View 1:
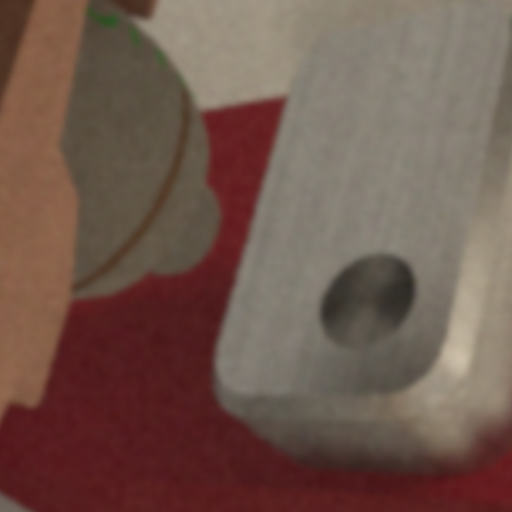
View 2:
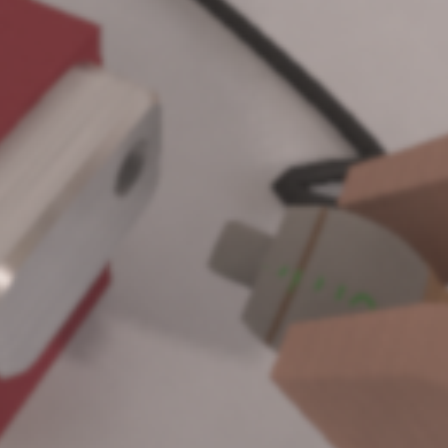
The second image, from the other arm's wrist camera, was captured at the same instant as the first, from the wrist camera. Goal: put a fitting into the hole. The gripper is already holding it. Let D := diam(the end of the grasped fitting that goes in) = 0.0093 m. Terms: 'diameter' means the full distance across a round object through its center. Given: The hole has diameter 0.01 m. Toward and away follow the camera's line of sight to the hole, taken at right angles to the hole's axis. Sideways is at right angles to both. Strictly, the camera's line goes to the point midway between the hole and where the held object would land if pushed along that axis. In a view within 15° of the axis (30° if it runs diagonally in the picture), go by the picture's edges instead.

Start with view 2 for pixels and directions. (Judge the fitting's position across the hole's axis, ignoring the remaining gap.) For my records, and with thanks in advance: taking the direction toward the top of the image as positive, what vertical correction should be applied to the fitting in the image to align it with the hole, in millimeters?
+4.8 mm
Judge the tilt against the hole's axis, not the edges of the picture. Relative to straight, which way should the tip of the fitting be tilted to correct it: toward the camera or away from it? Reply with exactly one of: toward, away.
away
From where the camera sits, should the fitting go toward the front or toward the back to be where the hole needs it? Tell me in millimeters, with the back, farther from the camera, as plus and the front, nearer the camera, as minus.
-8.6 mm
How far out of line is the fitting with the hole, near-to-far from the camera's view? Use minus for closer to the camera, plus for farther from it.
+8.6 mm
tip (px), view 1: (185, 232)
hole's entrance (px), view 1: (366, 300)
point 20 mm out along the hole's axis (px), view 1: (247, 187)
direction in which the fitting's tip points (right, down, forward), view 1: [0.72, 0.40, 0.56]
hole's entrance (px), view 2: (131, 168)
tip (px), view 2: (217, 243)
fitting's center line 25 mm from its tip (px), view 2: (362, 305)
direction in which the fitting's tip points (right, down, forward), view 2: [-0.91, -0.38, 0.17]
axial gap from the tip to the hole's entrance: 15.4 mm
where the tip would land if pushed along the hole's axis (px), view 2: (134, 203)
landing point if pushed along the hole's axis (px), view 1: (277, 312)
